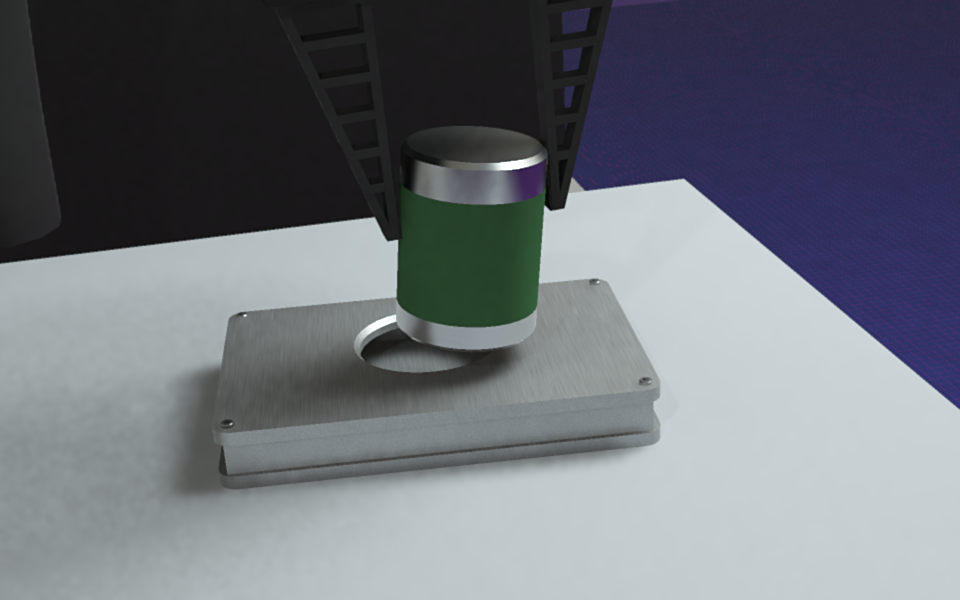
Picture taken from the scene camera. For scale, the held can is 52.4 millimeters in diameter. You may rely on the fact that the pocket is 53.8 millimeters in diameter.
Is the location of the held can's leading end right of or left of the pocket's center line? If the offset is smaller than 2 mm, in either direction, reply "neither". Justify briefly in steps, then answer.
Lower end at (465, 325), pocket at (427, 339)
Gap along the axis ≈ 11.7 mm
Pushed straight in, it lands at (467, 353)
Its miss has a component of 38.7 px right
Scale that way ≈ 2.6 px/mm
Offset = 38.7 / 2.6 = 14.9 mm
Answer: Right
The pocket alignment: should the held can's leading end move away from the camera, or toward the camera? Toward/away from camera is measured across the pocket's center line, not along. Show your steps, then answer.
Lower end at (465, 325), pocket at (427, 339)
Gap along the axis ≈ 11.7 mm
Pushed straight in, it lands at (467, 353)
Its miss has a component of 17.2 px toward the camera
Scale that way ≈ 1.11 px/mm
Offset = 17.2 / 1.11 = 15.5 mm
Answer: Away
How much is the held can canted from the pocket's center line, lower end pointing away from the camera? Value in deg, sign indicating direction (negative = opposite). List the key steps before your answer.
Lower end at (465, 325)
50 mm back along its center line: (472, 198)
If it were straight, that would be at (457, 199)
The difference has a component of 0.6 px away from the camera
At about 0.9 px/mm, that's 0.6 / 0.9 = 0.7 mm
Its rear end leans asin(0.7 / 50) = 1° that way, so its lower end points toward the camera
Answer: -1
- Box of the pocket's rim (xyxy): [359, 311, 496, 369]
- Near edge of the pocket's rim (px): (429, 369)
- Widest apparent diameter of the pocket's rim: 137 px
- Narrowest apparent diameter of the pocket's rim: 58 px
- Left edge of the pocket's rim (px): (358, 344)
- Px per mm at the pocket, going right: 2.6
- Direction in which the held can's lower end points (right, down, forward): [-0.05, 0.92, 0.38]
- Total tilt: 6°
